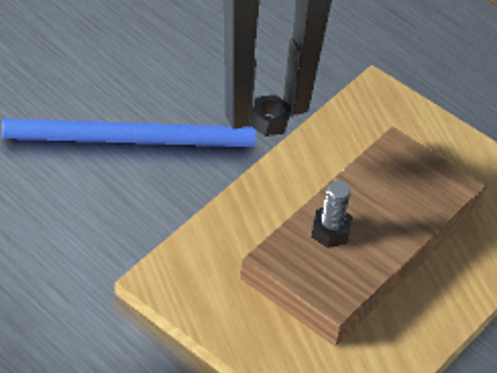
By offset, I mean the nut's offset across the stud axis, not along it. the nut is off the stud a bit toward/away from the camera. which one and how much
away, 20 mm
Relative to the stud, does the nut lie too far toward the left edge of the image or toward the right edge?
It lies too far toward the left edge.
